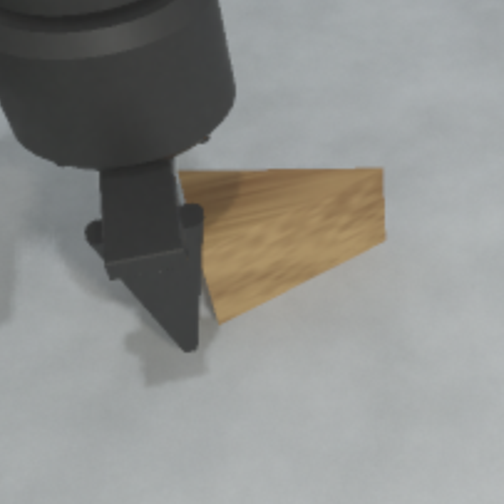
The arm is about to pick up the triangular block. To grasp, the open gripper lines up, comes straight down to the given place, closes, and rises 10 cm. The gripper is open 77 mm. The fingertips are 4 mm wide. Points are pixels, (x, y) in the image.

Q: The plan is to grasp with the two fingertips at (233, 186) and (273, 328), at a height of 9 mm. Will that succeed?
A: Yes.
